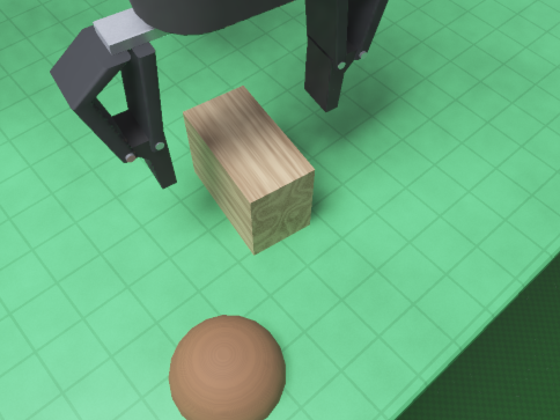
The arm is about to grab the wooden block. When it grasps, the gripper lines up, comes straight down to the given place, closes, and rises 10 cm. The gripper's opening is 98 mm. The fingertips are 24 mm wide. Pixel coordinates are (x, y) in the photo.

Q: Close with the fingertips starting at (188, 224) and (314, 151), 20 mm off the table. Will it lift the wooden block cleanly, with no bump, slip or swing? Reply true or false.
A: true
